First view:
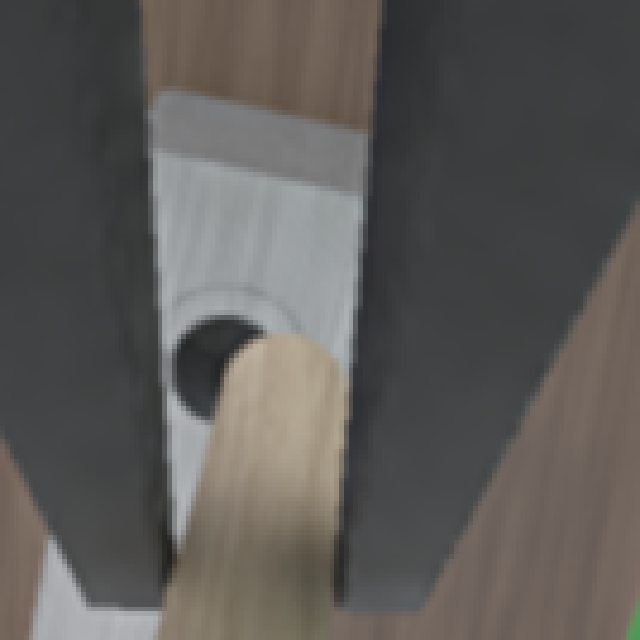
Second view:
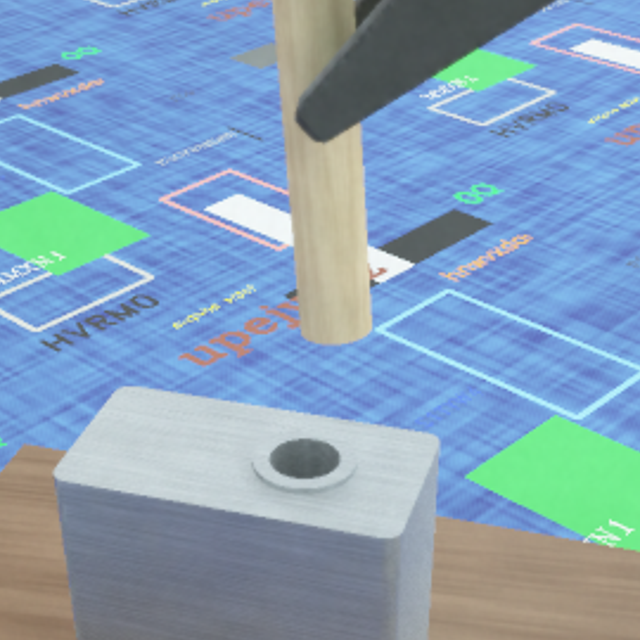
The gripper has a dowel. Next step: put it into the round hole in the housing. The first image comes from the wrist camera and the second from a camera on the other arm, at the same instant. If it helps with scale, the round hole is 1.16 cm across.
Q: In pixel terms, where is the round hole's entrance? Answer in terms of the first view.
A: [225, 371]
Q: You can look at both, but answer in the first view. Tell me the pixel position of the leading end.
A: [285, 393]
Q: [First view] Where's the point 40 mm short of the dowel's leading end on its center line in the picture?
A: [248, 610]
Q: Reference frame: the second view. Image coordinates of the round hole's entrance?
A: [304, 458]
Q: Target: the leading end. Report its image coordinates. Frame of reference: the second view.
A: [336, 329]
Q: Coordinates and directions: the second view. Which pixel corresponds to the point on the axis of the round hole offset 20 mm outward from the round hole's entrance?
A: [304, 350]
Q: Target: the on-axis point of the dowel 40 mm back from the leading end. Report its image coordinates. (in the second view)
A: [316, 50]
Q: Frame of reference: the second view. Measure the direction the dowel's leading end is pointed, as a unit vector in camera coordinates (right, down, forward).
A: [0.08, 0.83, 0.56]
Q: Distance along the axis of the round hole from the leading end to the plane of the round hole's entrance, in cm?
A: 2.71 cm
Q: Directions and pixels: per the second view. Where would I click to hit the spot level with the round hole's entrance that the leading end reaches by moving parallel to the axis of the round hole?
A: [335, 480]
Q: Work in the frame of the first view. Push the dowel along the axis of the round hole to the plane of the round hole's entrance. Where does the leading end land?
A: [282, 319]
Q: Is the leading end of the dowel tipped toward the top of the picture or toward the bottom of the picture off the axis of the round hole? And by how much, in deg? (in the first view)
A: up, 4°
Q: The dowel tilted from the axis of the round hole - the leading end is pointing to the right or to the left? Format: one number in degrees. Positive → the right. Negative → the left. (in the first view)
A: 4
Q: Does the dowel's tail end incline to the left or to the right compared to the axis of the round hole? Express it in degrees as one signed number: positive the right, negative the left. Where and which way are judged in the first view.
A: -4
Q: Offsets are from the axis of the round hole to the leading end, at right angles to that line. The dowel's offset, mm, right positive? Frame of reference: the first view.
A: 5.7 mm
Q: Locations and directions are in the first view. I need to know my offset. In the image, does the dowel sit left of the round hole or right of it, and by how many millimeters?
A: Right of it, 5.7 mm
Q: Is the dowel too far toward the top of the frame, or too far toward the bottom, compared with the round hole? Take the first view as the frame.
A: Too far toward the top
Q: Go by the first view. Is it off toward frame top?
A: Yes
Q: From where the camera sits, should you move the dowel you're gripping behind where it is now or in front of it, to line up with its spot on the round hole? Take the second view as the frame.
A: Behind
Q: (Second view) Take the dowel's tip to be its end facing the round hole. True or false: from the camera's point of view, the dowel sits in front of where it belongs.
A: True
